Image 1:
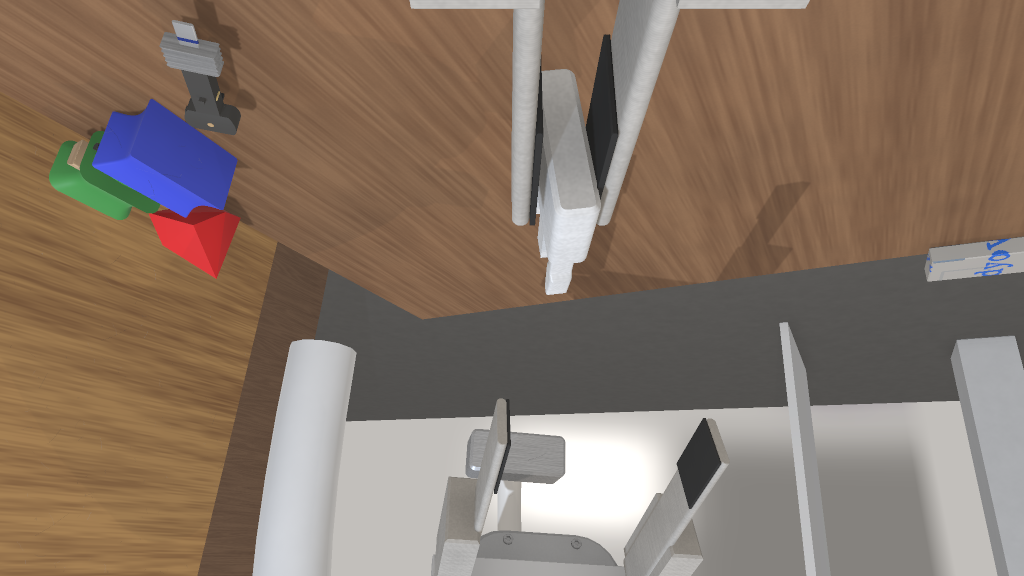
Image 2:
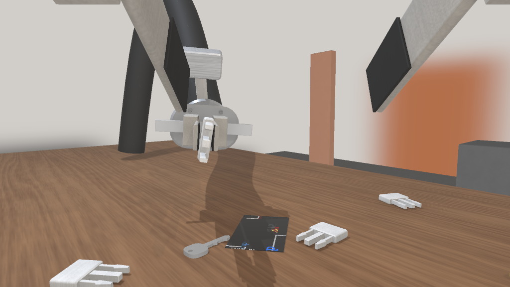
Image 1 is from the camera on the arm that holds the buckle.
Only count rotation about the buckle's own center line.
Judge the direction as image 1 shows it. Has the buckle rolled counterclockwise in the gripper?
Yes

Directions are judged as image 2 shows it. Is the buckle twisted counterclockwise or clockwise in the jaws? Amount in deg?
Clockwise, 6.8 deg

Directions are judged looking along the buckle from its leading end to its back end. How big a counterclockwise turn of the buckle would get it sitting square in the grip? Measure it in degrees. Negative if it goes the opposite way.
+6.8
